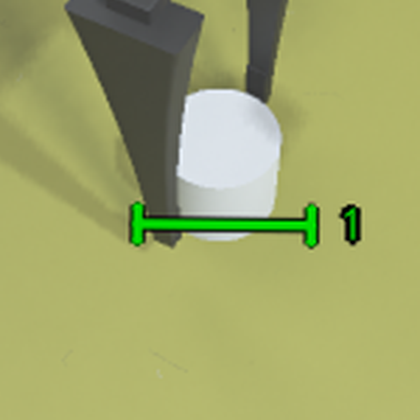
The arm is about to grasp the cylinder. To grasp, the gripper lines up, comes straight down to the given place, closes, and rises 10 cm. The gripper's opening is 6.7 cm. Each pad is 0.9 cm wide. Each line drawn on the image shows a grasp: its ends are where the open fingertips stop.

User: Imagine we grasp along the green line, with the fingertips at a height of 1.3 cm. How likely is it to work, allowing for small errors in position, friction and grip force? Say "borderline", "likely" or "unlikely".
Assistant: unlikely
